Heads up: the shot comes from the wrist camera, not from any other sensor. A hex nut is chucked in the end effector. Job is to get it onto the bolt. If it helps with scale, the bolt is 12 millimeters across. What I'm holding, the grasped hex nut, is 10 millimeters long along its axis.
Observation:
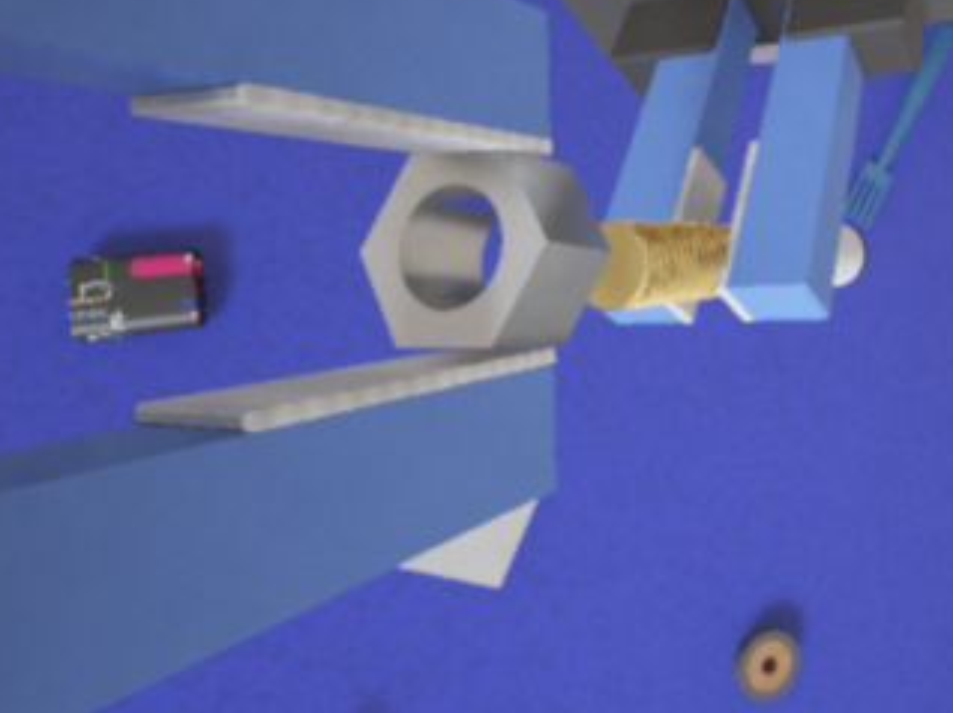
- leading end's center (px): [526, 257]
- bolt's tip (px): [607, 266]
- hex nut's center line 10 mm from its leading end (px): [451, 247]
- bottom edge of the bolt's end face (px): [609, 311]
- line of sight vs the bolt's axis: 36°
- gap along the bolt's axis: 13.0 mm
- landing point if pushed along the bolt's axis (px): [601, 255]
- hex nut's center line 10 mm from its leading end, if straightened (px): [450, 259]
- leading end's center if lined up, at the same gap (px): [533, 270]
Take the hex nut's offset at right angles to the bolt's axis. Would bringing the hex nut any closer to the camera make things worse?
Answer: No
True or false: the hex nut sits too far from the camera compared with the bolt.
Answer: True
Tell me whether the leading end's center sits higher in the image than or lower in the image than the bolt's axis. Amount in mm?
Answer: higher, 1.4 mm
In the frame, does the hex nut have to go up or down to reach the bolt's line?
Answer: It has to go down in the frame.
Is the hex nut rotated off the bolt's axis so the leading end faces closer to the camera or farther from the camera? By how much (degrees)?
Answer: 0°
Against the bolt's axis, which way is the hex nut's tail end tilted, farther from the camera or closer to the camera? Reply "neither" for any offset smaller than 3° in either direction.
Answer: neither
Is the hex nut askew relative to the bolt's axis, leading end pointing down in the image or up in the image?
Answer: down
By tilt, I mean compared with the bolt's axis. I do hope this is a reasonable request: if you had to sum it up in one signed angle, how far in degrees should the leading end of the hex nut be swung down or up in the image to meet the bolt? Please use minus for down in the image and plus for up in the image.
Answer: +7°
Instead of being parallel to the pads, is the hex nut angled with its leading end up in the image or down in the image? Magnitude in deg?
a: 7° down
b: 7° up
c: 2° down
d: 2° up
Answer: a
